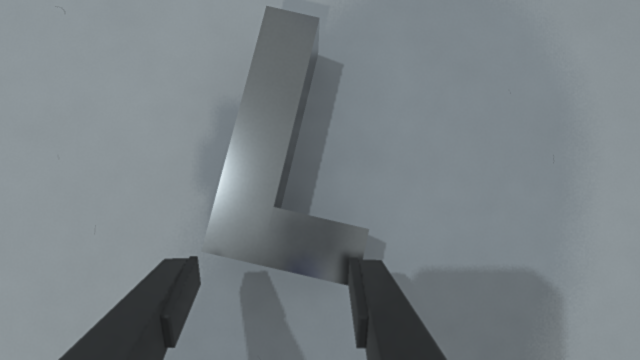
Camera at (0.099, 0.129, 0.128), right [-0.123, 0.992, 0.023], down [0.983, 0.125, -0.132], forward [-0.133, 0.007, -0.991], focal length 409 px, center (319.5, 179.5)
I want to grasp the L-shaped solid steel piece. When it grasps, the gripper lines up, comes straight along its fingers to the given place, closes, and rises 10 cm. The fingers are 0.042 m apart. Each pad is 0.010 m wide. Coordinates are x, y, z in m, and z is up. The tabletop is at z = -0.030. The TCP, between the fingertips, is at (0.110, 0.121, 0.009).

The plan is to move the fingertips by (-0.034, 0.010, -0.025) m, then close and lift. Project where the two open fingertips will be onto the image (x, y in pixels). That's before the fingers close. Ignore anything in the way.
(263, 169) and (382, 170)

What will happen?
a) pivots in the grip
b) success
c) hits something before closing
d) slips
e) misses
c
